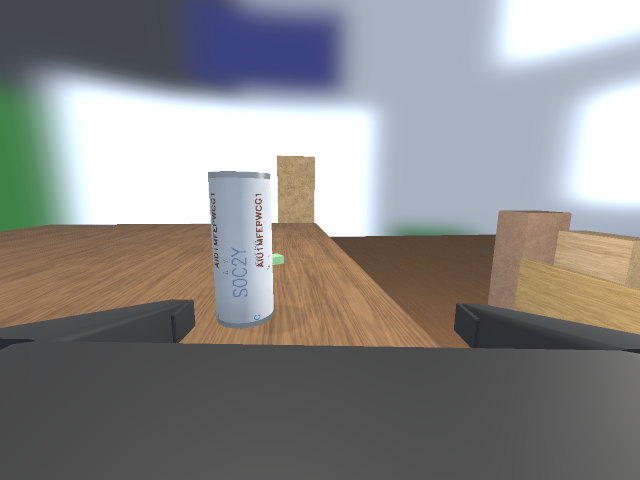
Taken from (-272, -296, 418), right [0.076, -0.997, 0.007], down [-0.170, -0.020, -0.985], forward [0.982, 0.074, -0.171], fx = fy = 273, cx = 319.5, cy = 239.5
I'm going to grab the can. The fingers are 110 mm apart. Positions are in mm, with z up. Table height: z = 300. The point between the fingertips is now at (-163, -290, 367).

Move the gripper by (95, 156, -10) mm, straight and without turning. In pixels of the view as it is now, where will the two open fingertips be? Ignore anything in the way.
(73, 266) and (207, 268)

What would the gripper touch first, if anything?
Nothing

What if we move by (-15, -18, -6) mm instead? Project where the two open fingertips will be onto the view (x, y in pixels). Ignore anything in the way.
(223, 347) and (521, 352)

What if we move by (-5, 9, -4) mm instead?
(168, 324) and (435, 329)

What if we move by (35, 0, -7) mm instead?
(228, 297) and (427, 300)

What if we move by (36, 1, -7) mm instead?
(228, 296) and (425, 299)

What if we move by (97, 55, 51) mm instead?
(188, 191) and (333, 193)

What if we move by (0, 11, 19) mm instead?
(165, 269) and (430, 272)

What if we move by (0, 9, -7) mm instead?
(176, 326) and (431, 330)

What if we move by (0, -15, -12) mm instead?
(231, 340) and (489, 344)
